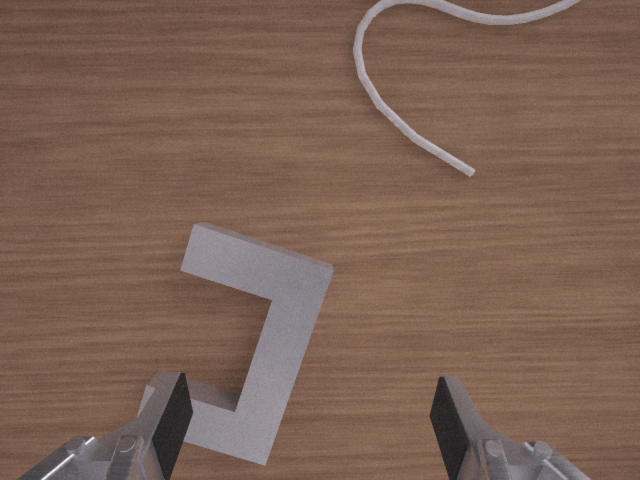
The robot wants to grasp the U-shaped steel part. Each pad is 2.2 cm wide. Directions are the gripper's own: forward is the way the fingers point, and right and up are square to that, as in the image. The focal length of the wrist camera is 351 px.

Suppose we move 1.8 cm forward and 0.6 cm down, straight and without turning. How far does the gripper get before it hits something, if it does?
All the way

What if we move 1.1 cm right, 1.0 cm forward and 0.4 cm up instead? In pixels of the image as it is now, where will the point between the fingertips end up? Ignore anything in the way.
[339, 366]

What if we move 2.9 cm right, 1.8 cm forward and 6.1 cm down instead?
[366, 447]

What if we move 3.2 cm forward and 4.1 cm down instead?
[312, 396]

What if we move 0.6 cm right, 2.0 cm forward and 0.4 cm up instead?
[326, 349]

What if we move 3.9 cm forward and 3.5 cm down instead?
[312, 377]

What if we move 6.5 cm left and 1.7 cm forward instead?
[162, 358]
